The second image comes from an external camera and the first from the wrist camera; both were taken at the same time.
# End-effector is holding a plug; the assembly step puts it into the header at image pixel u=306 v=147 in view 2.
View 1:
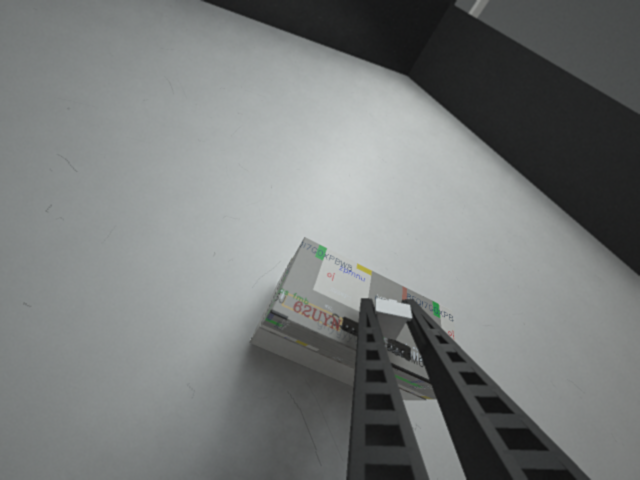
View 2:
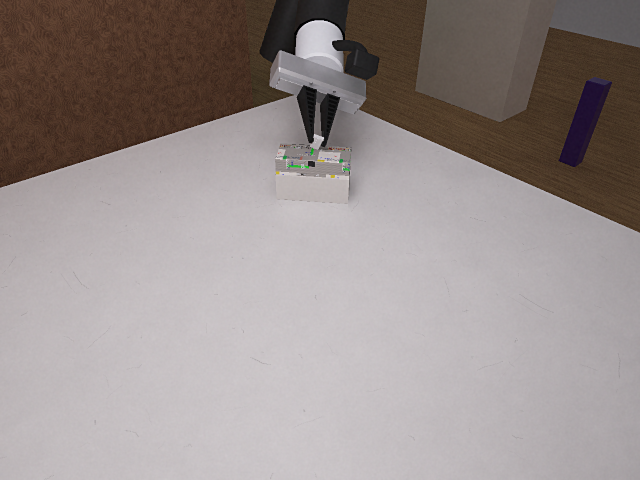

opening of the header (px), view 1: (399, 348)
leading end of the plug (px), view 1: (382, 331)
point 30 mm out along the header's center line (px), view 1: (455, 334)
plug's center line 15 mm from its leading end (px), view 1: (391, 312)
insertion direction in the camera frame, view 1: [-0.37, 0.55, 0.75]
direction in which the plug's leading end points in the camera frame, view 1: [-0.07, 0.78, 0.62]
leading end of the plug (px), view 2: (314, 147)
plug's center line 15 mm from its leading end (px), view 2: (318, 138)
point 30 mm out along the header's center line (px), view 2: (305, 126)
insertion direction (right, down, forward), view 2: [-0.01, 0.79, 0.61]
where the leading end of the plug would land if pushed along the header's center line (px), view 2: (314, 149)
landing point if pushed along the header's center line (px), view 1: (378, 332)
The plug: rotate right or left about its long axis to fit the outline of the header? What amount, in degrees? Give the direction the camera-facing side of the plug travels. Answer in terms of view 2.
left, 2 deg
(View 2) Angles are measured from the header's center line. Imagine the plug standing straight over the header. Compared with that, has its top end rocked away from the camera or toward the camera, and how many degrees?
Toward the camera, 13 degrees.
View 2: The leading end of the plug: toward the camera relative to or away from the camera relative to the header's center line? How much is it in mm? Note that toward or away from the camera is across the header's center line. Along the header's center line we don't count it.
toward, 4.0 mm
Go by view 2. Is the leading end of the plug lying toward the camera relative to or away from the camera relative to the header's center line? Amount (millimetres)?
toward, 4.0 mm
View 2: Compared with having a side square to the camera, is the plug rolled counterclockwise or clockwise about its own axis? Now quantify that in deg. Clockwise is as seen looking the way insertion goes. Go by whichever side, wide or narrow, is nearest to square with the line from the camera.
Hard to tell from this view: somewhere between 29 deg clockwise and 23 deg counterclockwise. I'd look again from closer, or from another side.
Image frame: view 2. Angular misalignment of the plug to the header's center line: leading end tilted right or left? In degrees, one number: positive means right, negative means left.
-20
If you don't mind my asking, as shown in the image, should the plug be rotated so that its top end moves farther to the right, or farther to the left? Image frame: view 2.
Its top end should move 20° farther to the left.
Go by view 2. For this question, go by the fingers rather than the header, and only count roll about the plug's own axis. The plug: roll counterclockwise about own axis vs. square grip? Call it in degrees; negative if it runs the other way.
-10
